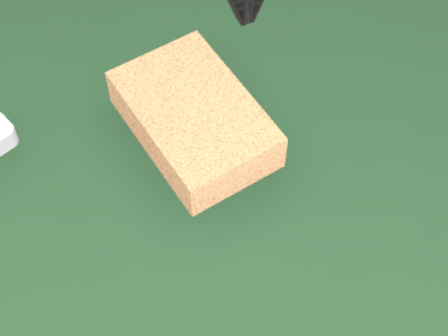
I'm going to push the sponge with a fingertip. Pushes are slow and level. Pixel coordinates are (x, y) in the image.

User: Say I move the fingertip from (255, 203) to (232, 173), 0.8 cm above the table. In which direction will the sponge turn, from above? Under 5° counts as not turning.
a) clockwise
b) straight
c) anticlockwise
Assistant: b
